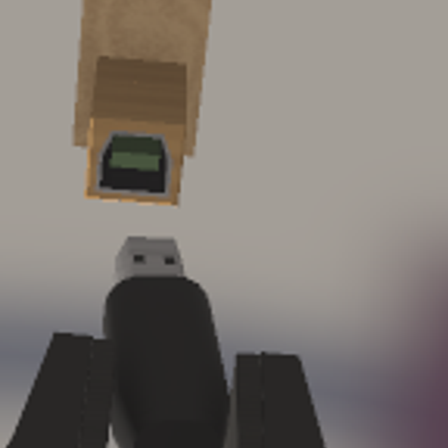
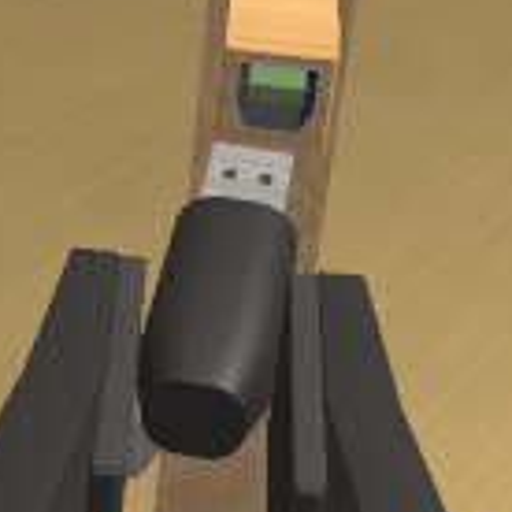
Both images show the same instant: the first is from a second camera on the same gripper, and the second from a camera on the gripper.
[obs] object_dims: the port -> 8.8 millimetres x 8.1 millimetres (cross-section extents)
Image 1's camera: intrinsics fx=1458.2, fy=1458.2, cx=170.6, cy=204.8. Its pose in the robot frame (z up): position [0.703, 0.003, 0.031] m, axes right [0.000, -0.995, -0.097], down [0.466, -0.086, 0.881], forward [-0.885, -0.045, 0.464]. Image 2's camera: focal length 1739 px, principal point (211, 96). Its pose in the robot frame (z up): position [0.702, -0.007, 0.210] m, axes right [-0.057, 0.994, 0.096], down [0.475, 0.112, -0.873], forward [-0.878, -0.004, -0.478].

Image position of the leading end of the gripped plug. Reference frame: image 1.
(148, 263)
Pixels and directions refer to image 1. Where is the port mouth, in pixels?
(134, 163)
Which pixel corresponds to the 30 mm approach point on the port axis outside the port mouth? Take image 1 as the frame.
(129, 279)
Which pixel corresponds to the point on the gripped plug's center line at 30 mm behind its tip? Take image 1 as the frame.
(169, 405)
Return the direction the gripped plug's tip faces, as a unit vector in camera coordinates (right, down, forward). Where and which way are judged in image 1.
[-0.09, -0.45, 0.89]
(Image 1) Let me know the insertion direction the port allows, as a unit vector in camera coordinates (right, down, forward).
[0.00, -0.47, 0.88]
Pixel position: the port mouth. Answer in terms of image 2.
(276, 98)
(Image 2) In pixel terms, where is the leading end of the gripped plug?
(251, 177)
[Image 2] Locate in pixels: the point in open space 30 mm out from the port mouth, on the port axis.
(268, 244)
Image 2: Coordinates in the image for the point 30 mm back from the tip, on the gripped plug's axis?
(208, 359)
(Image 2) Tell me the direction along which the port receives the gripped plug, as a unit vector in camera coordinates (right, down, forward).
[0.06, -0.47, 0.88]
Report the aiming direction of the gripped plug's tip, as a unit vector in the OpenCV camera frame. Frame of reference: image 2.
[0.14, -0.48, 0.86]
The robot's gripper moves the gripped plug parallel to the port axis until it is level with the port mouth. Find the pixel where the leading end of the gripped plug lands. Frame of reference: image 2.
(258, 77)
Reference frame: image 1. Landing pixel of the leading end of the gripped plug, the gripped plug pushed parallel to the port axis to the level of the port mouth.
(150, 181)
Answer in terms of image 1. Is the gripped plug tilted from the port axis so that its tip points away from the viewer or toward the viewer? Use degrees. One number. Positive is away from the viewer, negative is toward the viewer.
1
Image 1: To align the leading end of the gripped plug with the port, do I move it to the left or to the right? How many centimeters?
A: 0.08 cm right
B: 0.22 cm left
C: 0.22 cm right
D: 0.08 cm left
B
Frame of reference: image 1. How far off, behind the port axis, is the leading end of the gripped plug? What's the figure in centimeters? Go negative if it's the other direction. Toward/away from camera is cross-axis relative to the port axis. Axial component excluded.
0.26
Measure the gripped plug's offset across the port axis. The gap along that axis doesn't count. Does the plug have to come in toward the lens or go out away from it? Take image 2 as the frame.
out
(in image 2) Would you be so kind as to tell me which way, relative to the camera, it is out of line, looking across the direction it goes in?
Toward the camera
